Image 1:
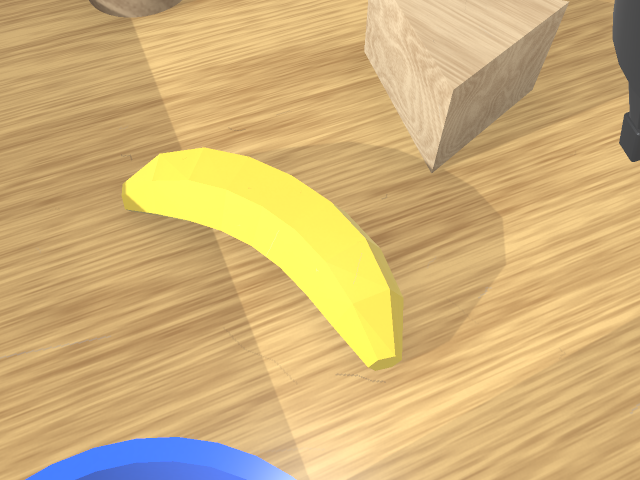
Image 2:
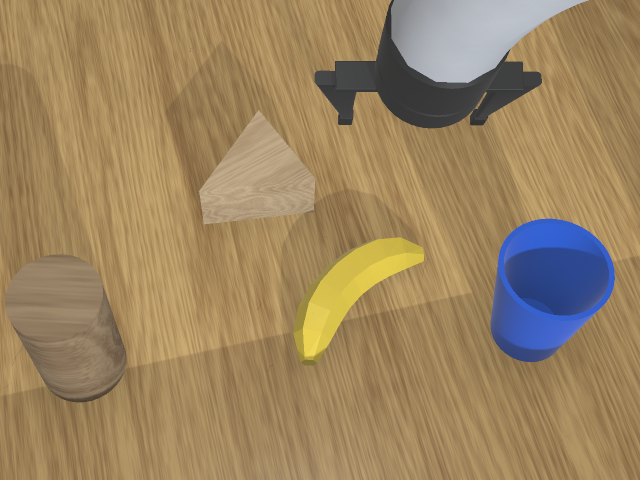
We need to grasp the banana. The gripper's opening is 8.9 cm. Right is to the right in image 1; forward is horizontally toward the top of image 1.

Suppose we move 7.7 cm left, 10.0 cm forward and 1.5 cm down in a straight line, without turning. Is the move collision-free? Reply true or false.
false
